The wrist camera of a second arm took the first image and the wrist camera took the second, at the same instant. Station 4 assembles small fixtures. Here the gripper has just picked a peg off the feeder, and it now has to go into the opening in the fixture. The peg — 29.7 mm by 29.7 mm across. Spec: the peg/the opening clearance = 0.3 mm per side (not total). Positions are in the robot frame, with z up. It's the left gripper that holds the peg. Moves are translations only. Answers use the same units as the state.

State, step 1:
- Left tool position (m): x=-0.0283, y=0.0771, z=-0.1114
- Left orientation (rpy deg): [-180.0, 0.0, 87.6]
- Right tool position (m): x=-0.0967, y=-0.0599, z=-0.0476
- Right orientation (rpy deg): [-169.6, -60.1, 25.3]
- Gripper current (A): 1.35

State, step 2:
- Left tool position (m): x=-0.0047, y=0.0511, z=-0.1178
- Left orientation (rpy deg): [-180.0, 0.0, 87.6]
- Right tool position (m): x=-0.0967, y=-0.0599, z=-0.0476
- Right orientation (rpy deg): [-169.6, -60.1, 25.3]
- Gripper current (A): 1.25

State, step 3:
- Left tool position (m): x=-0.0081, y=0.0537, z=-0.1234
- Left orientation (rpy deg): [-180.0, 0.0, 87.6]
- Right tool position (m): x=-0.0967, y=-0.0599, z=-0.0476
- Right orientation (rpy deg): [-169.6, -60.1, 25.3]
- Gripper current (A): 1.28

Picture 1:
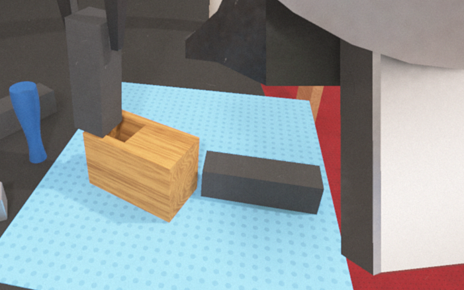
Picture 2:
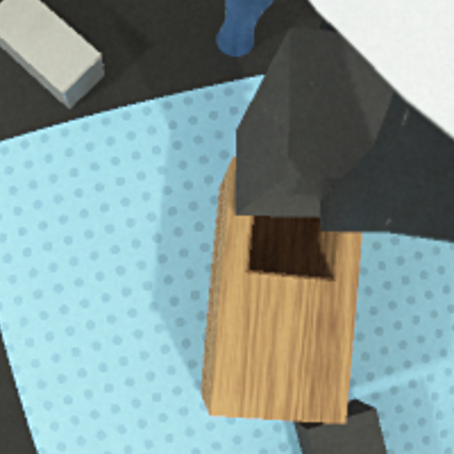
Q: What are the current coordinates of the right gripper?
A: x=-0.0967, y=-0.0599, z=-0.0476

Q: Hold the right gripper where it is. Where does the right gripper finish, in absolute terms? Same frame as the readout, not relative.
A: x=-0.0967, y=-0.0599, z=-0.0476
